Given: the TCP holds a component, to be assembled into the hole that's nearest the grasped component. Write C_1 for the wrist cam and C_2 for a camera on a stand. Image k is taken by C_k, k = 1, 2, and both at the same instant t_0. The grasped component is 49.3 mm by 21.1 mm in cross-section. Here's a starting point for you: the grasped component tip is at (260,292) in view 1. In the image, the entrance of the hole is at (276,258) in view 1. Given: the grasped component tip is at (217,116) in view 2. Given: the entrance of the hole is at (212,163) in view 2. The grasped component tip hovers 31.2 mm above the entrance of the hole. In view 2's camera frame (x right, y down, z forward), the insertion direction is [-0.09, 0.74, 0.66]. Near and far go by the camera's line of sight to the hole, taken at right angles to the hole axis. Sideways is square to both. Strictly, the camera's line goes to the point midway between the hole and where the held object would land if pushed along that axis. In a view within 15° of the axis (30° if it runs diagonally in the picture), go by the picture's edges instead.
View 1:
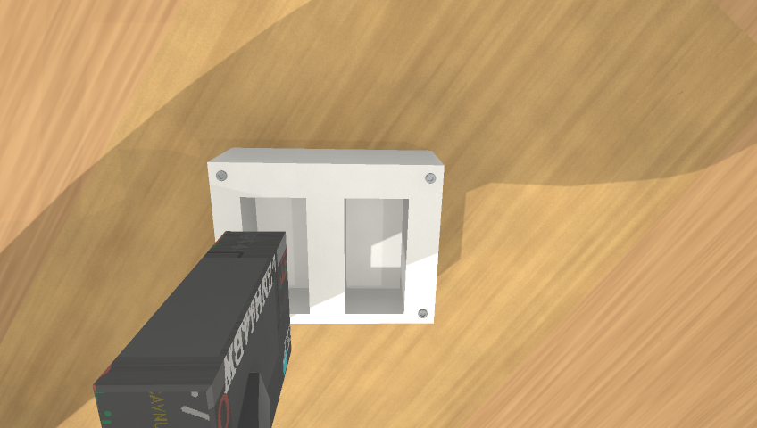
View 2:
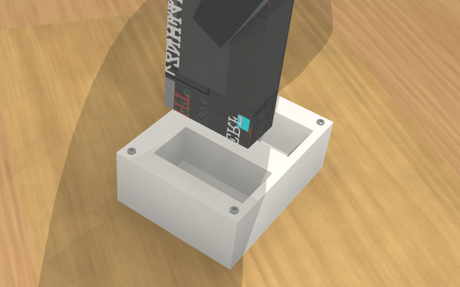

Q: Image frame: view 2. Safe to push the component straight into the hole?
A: Yes. It's lined up and straight, so guide it straight in.
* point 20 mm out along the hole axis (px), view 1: (266,278)
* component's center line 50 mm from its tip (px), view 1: (218,383)
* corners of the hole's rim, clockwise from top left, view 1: (239,197), (305,197), (309,314), (249,314)
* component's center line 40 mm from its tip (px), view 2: (224,48)
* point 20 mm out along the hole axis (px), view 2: (215,134)
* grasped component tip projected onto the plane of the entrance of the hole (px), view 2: (212,163)
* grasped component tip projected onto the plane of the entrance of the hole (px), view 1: (276,258)
